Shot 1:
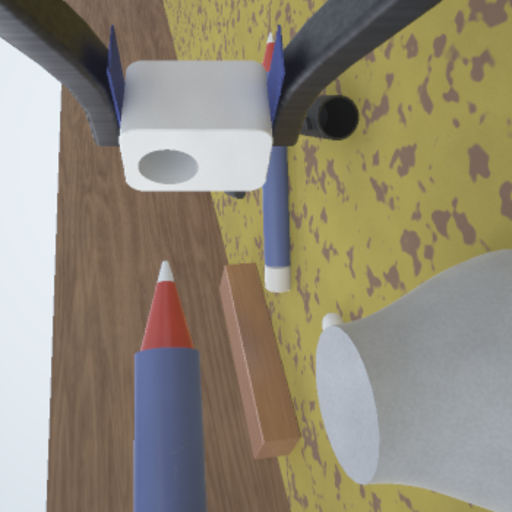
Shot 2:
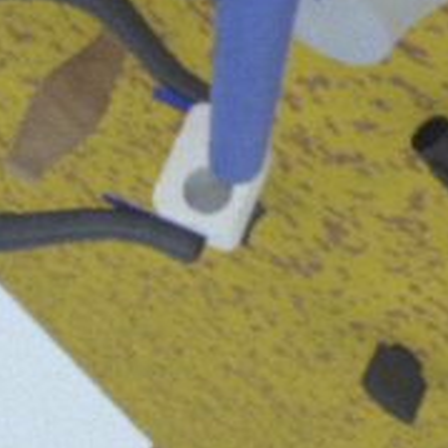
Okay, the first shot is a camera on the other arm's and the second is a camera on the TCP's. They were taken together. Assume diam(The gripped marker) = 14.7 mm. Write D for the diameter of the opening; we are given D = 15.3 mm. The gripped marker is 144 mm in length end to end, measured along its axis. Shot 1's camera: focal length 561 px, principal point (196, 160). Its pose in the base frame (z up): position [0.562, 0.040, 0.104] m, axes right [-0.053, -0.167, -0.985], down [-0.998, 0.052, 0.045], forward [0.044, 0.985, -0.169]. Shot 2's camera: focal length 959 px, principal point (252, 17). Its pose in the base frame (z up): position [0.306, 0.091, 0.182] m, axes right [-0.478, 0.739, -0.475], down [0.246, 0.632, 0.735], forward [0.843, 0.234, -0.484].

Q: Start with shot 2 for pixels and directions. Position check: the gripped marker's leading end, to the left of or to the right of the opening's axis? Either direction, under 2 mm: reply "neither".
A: right
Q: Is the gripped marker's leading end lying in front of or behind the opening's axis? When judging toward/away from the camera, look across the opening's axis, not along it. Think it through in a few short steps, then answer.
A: Shot 2: leading end at (232, 181), opening at (207, 189)
Shot 1: leading end at (165, 261), opening at (168, 167)
Let g be the gap along the axis, d the offset away from shot 2's camera, and s the offset to the right in shot 2
s ≈ 7.5 mm
In shot 2 it looks -0.5 mm out along the axis: 0.3 g + 0.95 d - 0.04 s = -0.5
In shot 1 it looks 23.1 mm out along the axis: 0.82 g - 0.39 d + 0.42 s = 23.1
Solving: g = 21.1 mm, d = -6.9 mm
Final answer: in front
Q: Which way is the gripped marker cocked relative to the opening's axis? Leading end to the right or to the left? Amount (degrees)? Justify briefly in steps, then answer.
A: Leading end at (232, 181)
50 mm back along its center line: (241, 118)
If it were straight, that would be at (216, 119)
The difference has a component of 24.2 px to the right
At about 4.34 px/mm, that's 24.2 / 4.34 = 5.6 mm
Its rear end leans asin(5.6 / 50) = 6° that way, so its leading end points to the left
Final answer: left, 6°
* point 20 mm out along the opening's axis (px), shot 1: (165, 238)
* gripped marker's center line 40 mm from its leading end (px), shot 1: (169, 444)
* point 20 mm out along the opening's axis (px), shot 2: (200, 169)
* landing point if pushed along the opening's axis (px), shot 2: (238, 202)
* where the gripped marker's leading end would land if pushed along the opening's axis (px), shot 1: (168, 189)
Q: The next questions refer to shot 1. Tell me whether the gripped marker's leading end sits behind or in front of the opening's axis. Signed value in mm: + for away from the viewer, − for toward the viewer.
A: 10.1
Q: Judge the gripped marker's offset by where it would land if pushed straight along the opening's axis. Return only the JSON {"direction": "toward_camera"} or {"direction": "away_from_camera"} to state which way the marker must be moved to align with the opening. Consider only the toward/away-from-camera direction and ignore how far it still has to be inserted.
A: {"direction": "toward_camera"}
